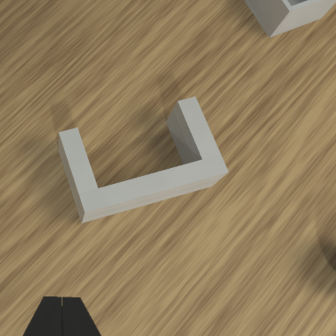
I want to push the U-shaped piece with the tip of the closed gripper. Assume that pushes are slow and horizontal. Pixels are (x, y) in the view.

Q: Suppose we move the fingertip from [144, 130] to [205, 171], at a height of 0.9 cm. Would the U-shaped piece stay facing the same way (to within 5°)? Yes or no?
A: No
